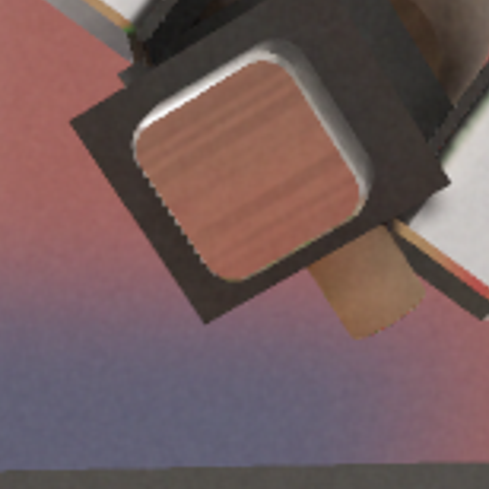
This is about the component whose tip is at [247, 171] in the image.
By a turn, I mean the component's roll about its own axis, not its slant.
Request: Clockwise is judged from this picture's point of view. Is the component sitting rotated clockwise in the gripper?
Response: yes
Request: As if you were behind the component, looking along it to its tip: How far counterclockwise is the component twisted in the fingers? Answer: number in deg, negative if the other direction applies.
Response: 24
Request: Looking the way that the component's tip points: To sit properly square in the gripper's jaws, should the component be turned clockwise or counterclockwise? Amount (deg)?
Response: 24° clockwise
